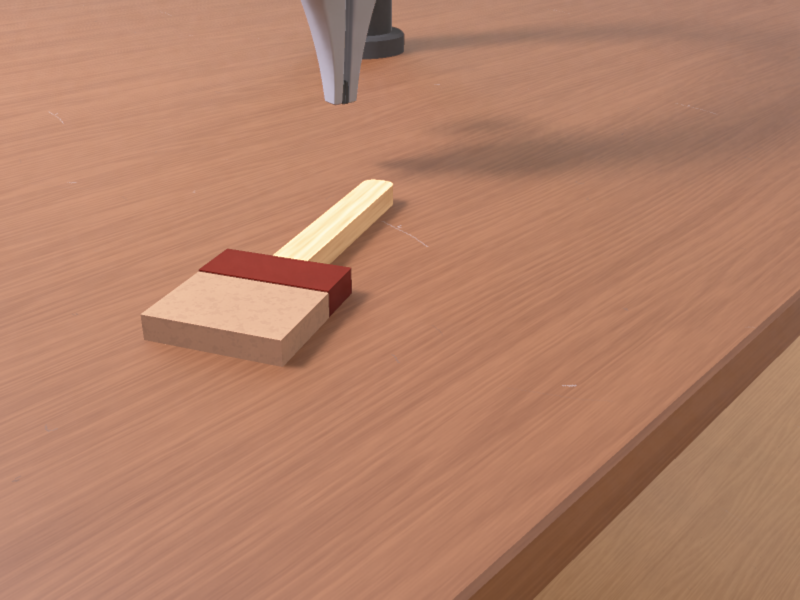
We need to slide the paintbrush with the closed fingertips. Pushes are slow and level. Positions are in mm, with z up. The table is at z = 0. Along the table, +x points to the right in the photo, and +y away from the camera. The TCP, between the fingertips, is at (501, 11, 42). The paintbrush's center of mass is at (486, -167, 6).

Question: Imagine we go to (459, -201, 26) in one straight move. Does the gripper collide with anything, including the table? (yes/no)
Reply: no
